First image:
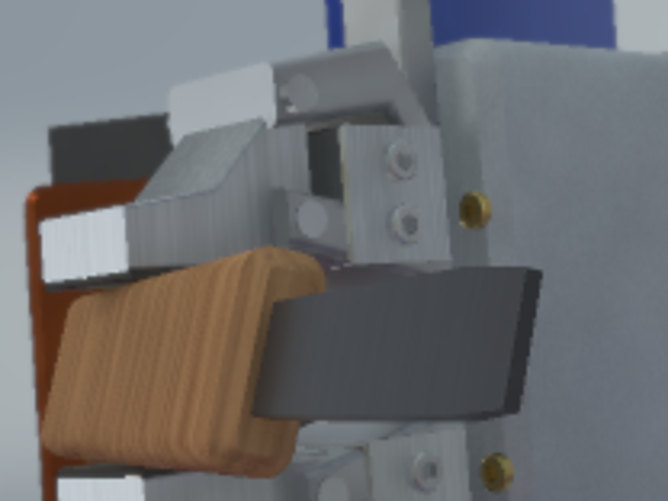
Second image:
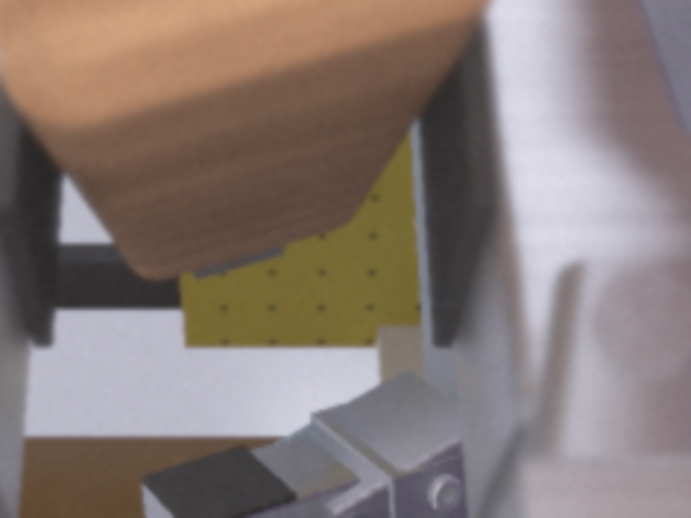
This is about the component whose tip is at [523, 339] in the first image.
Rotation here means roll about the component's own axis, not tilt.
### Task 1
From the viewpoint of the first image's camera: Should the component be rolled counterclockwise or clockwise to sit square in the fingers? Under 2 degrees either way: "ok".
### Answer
counterclockwise

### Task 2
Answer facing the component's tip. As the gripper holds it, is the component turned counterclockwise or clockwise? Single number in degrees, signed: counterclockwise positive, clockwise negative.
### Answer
-16

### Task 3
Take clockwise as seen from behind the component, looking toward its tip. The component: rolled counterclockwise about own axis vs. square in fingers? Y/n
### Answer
yes
